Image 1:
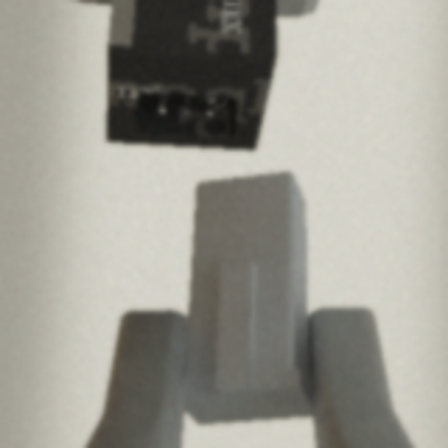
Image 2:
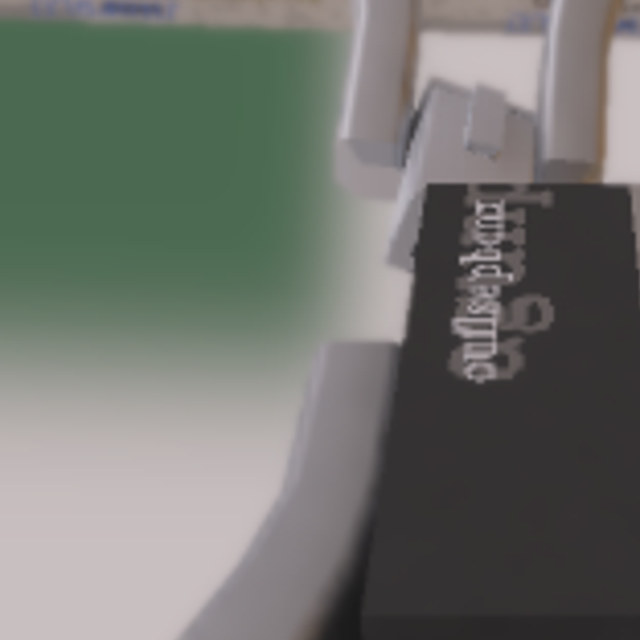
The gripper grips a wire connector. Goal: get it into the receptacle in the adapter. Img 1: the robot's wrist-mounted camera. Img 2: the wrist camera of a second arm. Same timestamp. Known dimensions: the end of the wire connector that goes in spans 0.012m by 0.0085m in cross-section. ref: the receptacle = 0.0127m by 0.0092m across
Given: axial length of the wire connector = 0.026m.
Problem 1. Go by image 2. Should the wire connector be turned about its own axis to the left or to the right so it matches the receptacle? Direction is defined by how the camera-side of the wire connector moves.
Left
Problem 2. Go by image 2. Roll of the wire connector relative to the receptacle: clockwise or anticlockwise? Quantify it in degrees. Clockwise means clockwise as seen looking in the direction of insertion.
21.1 deg anticlockwise
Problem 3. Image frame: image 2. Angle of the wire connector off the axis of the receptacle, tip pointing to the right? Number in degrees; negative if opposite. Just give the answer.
-1.4
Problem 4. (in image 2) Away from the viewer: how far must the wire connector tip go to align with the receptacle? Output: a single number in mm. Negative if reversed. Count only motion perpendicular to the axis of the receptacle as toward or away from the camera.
-0.6
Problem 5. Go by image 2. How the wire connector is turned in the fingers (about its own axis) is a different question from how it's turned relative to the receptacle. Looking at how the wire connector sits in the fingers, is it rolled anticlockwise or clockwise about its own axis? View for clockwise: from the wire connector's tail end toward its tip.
Anticlockwise
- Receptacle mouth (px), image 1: [186, 115]
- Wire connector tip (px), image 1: [251, 192]
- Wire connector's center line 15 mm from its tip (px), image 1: [249, 310]
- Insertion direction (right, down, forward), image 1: [-0.02, -0.79, 0.62]
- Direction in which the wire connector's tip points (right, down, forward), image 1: [0.01, -0.78, 0.62]
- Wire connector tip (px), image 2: [456, 249]
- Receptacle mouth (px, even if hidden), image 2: [543, 308]
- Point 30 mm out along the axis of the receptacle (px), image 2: [543, 154]
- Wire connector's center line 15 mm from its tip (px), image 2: [467, 175]
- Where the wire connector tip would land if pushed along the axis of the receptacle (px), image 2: [450, 309]
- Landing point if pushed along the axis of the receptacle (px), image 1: [251, 120]
